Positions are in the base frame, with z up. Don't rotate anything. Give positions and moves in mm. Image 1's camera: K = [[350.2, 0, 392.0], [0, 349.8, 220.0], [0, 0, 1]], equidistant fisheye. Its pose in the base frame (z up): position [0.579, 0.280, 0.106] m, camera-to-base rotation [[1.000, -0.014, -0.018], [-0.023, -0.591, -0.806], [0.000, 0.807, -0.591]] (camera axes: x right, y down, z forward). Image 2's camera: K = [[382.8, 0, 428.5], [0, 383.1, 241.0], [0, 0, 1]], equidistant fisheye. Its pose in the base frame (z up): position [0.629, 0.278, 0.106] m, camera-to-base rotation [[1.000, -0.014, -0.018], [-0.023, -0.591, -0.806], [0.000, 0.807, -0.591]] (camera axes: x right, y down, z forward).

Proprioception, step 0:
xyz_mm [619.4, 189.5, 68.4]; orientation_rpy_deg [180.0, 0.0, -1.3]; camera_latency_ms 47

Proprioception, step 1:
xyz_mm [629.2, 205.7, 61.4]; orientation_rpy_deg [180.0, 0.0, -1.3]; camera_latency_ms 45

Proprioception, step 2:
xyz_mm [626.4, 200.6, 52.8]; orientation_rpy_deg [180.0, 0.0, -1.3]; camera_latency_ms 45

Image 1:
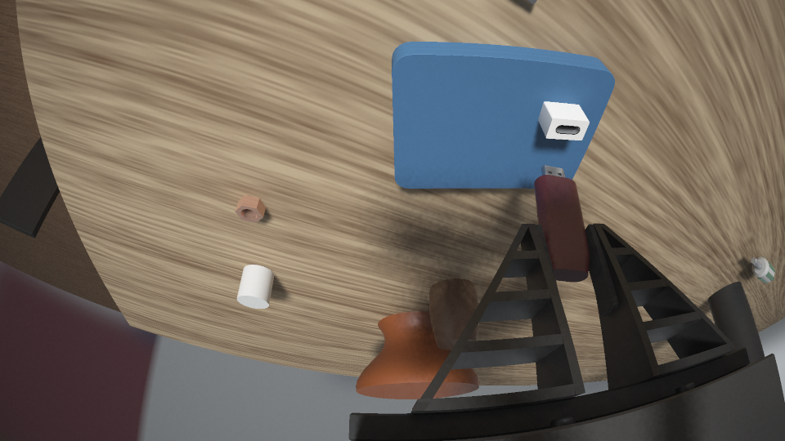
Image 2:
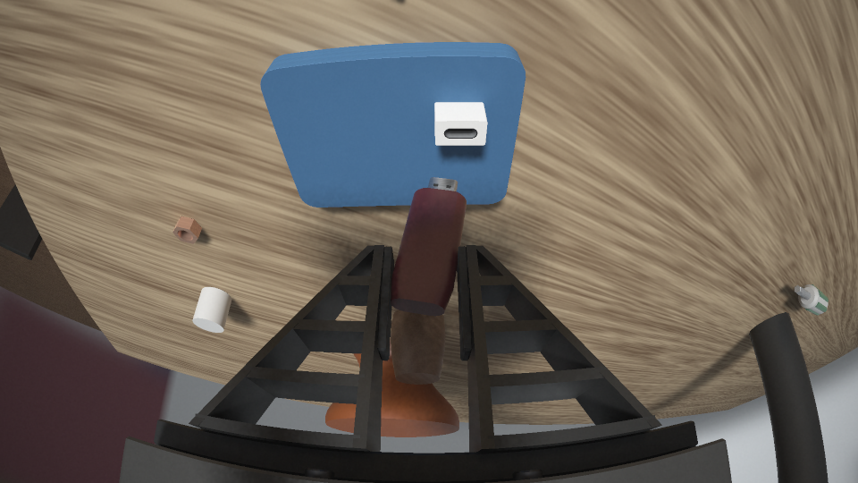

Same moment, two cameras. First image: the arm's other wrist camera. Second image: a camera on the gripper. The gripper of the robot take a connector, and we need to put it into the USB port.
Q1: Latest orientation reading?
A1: [180.0, 0.0, -1.3]
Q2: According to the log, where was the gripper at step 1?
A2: [629.2, 205.7, 61.4]
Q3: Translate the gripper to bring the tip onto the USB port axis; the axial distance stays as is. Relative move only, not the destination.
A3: [5.0, 11.4, 0.0]
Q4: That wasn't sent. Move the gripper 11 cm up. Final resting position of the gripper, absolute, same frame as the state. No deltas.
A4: [626.4, 200.6, 162.8]
